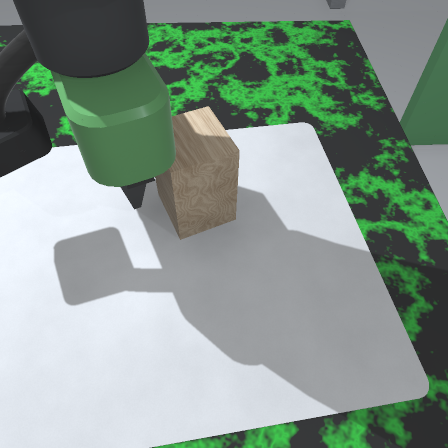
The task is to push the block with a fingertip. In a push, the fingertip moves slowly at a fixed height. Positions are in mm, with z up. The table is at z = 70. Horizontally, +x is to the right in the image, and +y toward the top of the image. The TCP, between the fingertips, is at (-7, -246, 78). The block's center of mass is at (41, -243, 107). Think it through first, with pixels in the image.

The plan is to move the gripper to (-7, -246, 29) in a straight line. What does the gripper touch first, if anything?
Path of the gripper's tip: (135, 203) to (144, 237)
Height above the table: 8 mm to -41 mm
After 9 mm, a finger hits the table at (140, 208).
Answer: The table
